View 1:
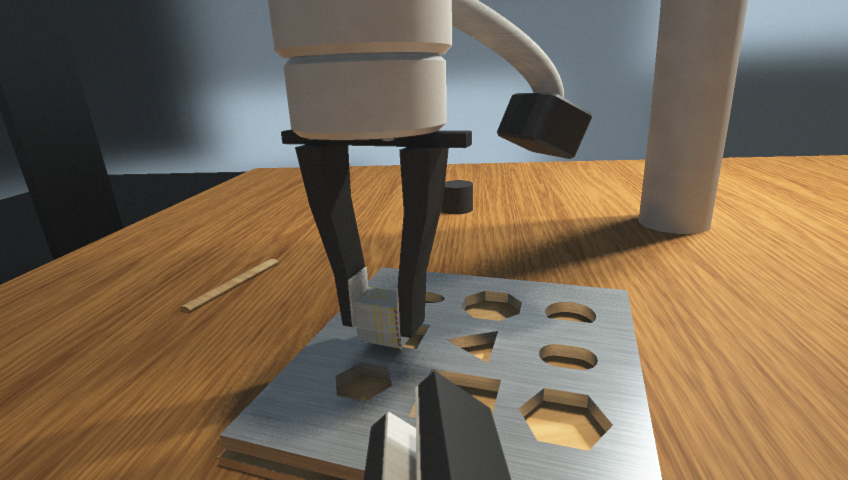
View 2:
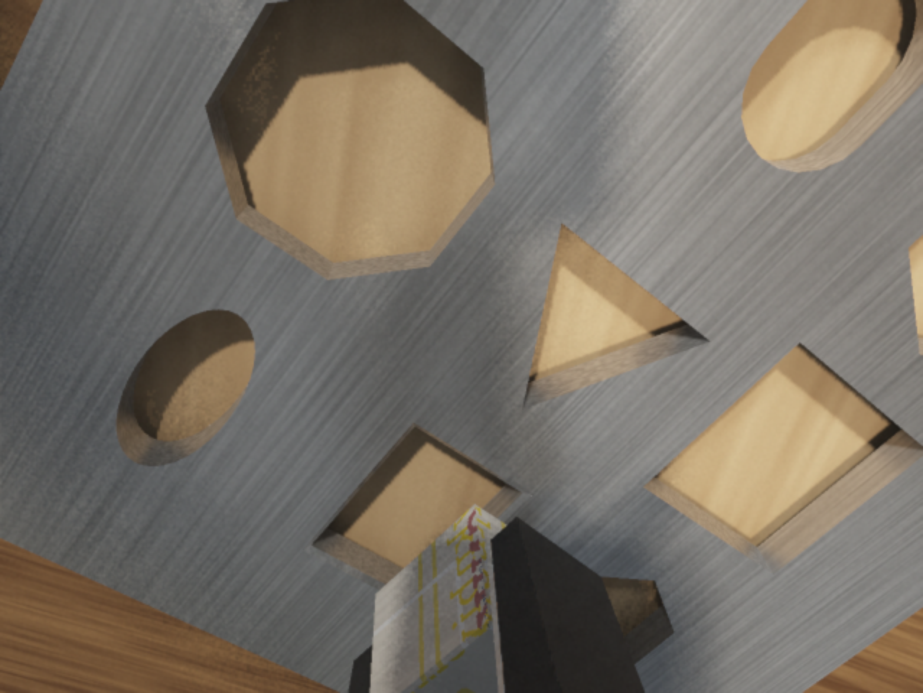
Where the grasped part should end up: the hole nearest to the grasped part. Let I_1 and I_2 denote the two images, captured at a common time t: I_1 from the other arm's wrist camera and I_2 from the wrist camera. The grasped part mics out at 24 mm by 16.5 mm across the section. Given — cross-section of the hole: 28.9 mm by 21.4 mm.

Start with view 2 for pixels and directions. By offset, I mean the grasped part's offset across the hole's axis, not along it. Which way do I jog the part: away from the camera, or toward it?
toward

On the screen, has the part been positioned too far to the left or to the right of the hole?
It has been positioned too far to the right.

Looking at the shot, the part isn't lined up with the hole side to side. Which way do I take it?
Left

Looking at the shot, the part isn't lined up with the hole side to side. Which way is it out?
Right

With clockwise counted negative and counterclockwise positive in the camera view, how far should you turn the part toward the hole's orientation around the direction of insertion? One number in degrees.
+3.5°

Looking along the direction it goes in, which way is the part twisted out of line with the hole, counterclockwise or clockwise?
It's twisted 3.5° clockwise out of line.
